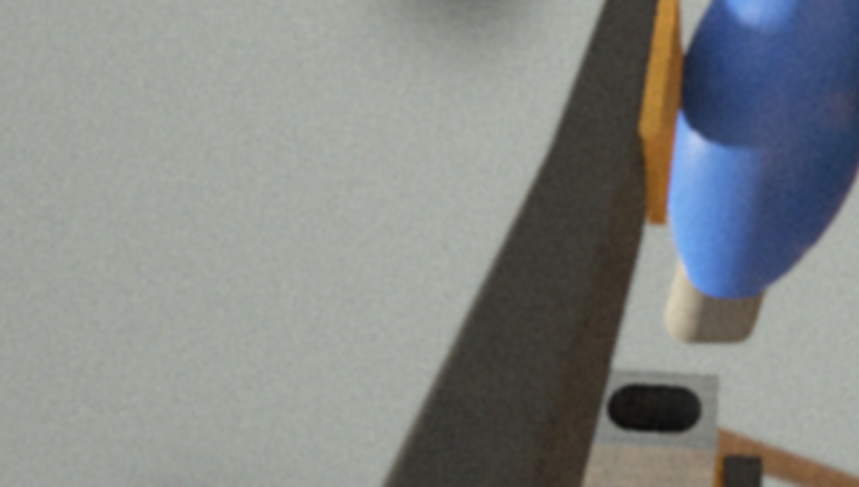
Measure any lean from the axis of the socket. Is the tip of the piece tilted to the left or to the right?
The tip is tilted to the left.

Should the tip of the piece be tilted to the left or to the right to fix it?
The tip should be tilted to the right.

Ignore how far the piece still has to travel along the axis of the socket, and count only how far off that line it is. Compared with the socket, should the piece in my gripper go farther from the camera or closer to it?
It should go closer to the camera.

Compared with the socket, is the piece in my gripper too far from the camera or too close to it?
It's too far from the camera.

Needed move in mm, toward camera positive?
1 mm

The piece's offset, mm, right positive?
5 mm

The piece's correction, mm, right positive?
-5 mm

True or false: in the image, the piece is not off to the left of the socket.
True

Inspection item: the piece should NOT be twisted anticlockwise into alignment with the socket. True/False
True

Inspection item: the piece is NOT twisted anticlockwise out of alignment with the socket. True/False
False

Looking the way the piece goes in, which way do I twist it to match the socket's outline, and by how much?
Clockwise, 11°

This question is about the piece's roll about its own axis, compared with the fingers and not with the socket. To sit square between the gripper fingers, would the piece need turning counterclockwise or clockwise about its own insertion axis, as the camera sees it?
Clockwise

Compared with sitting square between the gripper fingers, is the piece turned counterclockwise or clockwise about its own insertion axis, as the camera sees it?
Counterclockwise

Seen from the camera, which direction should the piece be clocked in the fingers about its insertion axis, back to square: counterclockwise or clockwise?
clockwise
